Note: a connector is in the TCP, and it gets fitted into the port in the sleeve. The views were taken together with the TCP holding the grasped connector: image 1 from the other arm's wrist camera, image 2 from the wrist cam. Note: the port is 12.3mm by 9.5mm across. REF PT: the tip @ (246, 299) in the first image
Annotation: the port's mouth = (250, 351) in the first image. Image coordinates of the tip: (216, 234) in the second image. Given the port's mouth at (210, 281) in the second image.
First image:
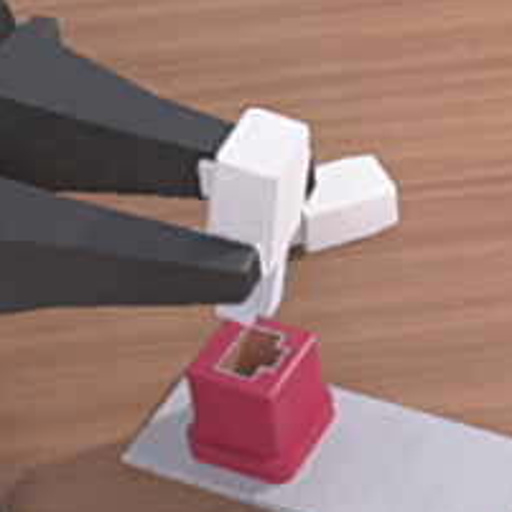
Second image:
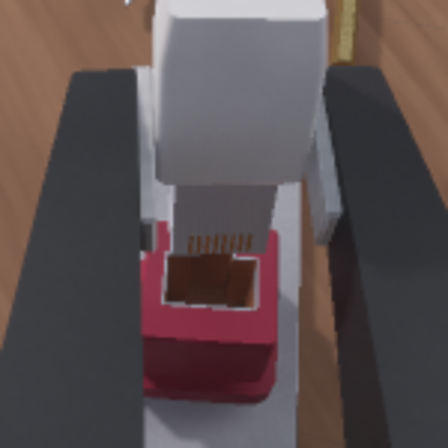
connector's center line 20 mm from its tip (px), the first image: (255, 218)
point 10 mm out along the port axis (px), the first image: (244, 311)
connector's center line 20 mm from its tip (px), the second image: (229, 116)
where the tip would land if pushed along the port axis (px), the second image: (209, 276)
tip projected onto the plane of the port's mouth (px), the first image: (254, 352)
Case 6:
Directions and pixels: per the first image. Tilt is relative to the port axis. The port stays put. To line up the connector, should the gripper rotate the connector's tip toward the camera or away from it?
Rotate the tip 7° toward the camera.
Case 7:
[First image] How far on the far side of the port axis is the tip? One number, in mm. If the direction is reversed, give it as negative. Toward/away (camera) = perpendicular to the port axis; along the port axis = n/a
-0.2
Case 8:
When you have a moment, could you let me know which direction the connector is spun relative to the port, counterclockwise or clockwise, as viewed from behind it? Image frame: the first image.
Counterclockwise
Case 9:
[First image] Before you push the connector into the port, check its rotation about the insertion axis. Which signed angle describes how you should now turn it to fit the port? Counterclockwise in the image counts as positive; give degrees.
-6°
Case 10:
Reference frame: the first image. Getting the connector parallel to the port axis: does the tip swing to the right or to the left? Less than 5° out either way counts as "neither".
right
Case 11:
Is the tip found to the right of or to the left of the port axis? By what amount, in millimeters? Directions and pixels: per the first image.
0.6 mm right
